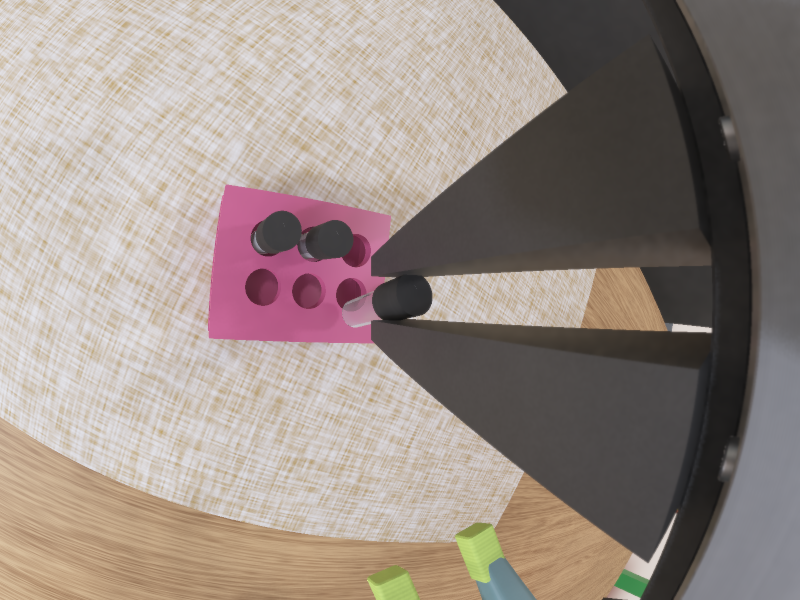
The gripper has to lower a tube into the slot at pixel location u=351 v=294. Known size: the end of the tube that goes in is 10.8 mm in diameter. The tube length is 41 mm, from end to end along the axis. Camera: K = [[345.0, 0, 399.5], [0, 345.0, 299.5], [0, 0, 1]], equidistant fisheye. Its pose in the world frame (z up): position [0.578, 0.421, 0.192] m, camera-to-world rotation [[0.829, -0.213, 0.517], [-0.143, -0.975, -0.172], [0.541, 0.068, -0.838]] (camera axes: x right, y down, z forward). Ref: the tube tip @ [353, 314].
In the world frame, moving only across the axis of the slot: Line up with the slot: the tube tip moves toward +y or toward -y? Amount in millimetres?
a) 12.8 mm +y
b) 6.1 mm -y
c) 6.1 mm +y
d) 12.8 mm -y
c

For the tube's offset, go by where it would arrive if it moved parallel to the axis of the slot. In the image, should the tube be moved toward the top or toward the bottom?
Top

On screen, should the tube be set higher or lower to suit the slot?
higher

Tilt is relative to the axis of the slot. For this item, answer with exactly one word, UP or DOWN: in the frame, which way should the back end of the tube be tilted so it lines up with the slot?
DOWN

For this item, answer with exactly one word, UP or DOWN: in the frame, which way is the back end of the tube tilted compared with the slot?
UP

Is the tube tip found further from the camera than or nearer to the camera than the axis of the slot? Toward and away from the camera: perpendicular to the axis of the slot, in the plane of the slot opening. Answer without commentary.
nearer

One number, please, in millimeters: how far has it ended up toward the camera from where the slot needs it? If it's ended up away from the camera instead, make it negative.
+2.0 mm

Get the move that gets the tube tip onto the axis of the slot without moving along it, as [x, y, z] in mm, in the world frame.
[4.7, 6.1, 0.0]

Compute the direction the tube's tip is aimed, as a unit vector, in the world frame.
[-0.07, -0.23, -0.97]
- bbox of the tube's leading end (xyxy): [342, 301, 364, 326]
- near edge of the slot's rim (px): [336, 291]
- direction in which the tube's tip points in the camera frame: [-0.55, 0.17, 0.82]
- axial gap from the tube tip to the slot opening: 9.4 mm
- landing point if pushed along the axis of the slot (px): [343, 311]
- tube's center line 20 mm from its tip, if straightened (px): [378, 320]
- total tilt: 14°
